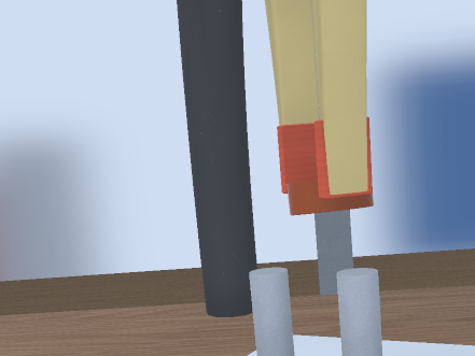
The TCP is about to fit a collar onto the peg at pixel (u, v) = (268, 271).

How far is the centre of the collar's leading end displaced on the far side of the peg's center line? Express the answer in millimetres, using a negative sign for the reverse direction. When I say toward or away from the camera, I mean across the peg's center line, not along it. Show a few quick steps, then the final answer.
Bottom at [331, 210], peg at [268, 271]
Gap along the axis ≈ 18.1 mm
Pushed straight on, it lands at [334, 256]
Its miss has a component of 9.1 px farther from the camera
Scale that way ≈ 0.45 px/mm
Offset = 9.1 / 0.45 = 20.2 mm
Answer: 20.2
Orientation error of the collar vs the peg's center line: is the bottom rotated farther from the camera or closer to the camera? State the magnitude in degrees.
4 degrees closer
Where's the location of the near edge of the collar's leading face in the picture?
[333, 211]
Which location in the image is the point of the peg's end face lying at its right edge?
[287, 269]
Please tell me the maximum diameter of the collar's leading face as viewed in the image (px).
84
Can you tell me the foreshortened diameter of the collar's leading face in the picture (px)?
2
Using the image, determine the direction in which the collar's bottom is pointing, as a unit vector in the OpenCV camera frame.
[0.11, 0.99, 0.13]
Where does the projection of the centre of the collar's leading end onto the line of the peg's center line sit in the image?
[263, 221]
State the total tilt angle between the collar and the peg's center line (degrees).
5
